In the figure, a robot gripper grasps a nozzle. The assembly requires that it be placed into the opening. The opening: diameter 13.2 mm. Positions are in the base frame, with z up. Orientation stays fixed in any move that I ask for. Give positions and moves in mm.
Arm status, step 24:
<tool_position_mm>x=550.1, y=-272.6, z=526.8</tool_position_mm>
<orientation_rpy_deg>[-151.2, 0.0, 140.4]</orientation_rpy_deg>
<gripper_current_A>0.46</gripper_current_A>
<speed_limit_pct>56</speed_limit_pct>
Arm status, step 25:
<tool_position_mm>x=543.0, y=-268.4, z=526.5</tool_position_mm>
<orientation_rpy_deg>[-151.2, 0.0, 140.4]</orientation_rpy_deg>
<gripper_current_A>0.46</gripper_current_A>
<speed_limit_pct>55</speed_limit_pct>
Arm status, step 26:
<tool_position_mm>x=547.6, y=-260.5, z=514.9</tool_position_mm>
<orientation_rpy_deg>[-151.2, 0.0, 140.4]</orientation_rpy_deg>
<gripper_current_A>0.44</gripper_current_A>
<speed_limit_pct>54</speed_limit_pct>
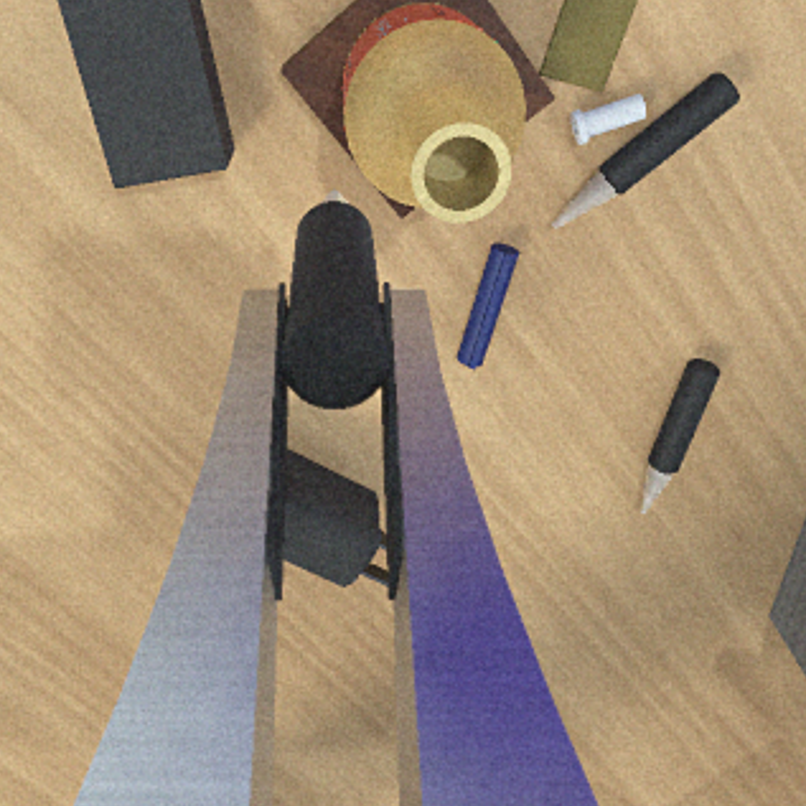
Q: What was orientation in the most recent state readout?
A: [-151.2, 0.0, 140.4]
